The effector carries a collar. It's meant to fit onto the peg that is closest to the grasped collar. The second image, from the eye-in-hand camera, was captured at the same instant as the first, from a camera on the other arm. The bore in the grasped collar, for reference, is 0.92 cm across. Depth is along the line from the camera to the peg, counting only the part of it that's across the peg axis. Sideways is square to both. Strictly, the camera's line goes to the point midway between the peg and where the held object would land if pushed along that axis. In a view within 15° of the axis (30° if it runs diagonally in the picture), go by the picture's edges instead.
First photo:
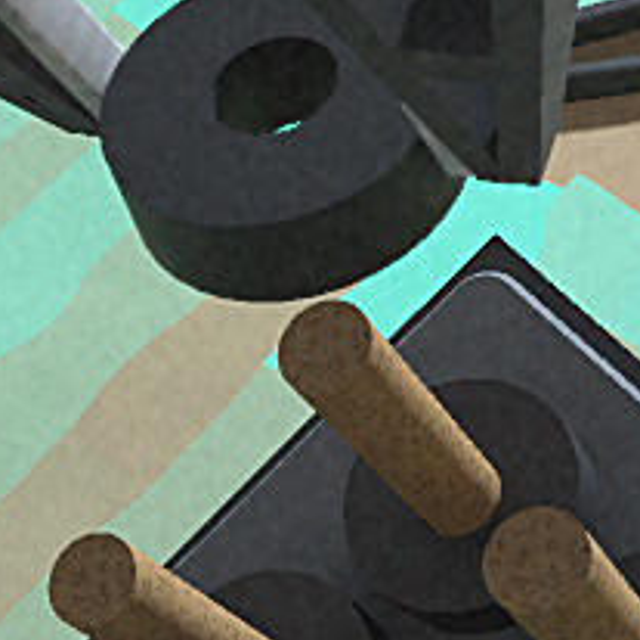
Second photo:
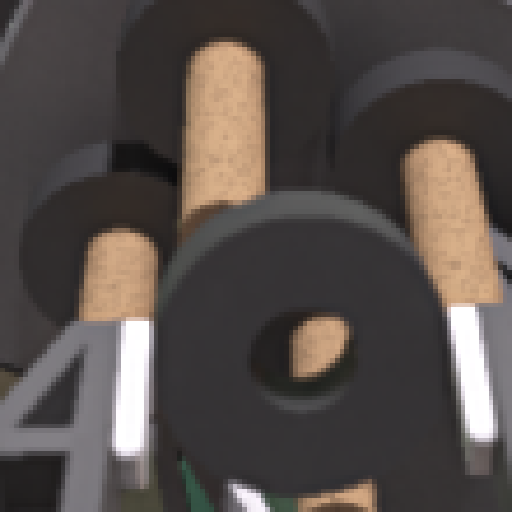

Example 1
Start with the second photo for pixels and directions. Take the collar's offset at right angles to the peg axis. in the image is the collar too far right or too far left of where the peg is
too far right

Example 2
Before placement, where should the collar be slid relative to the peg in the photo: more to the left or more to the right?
It should be slid more to the left.

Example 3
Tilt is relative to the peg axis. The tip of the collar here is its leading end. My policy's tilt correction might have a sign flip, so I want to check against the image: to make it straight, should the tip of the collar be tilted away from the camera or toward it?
The tip should be tilted toward the camera.

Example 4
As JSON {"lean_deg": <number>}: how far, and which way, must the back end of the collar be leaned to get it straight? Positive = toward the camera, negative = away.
{"lean_deg": -15}

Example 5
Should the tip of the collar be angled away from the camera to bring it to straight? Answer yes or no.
no

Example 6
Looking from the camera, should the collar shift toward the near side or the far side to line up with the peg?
Far side

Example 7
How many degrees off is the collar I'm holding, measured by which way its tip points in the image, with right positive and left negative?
-4°

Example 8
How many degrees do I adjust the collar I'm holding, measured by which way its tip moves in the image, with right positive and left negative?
4°
